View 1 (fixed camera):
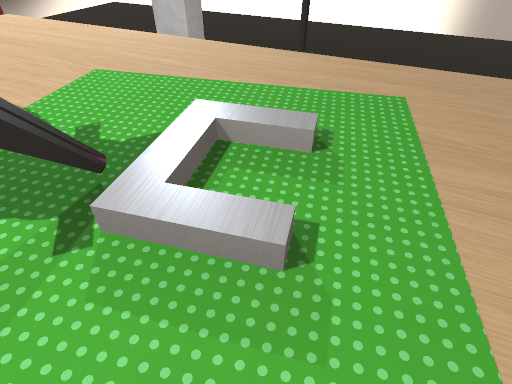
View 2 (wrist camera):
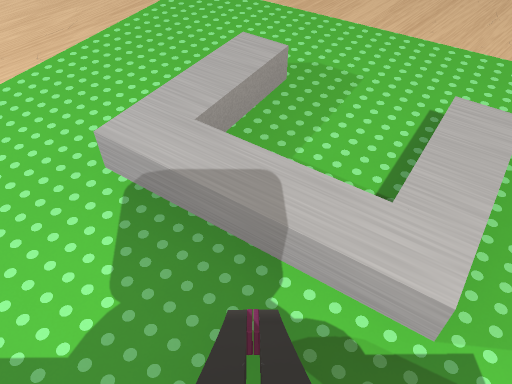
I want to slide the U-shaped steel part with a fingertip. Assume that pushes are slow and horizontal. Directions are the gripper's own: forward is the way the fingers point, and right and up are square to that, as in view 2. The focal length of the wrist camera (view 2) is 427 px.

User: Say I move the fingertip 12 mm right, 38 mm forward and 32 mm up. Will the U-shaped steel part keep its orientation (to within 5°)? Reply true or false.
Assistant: true

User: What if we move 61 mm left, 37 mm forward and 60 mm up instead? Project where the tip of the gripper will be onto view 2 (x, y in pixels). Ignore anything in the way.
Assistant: (82, 117)
